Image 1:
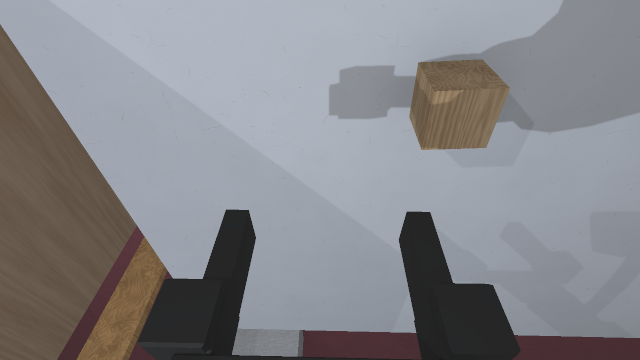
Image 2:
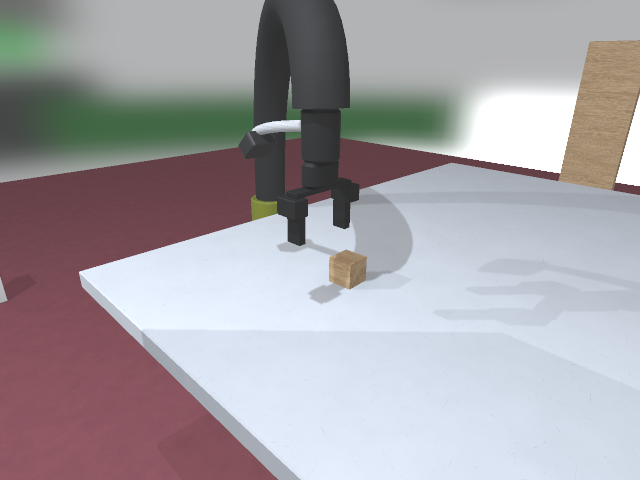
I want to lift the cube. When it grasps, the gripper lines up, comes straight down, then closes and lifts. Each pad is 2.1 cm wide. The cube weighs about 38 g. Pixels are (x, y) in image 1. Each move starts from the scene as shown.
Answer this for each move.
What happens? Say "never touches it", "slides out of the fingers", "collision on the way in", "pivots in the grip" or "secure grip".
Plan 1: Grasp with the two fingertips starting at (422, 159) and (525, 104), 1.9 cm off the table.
slides out of the fingers
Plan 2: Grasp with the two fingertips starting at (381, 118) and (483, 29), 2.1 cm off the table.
slides out of the fingers
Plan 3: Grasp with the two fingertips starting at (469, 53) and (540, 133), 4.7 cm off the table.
never touches it
